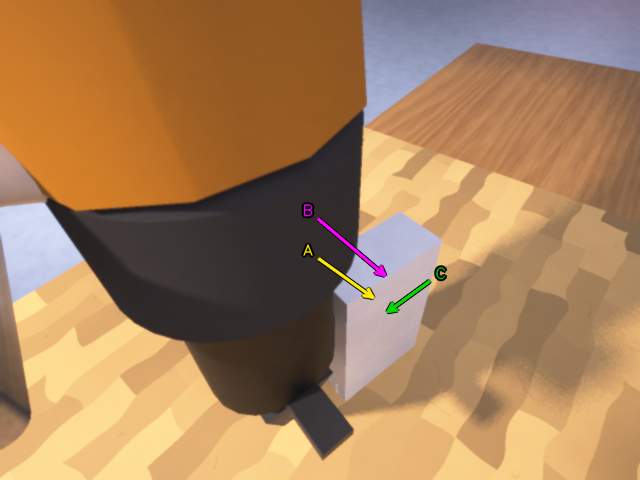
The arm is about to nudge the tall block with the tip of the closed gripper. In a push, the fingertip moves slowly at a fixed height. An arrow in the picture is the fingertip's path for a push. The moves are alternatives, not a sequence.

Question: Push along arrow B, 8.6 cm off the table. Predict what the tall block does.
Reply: It starts to tip over.

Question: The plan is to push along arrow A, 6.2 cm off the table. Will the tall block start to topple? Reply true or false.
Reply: true
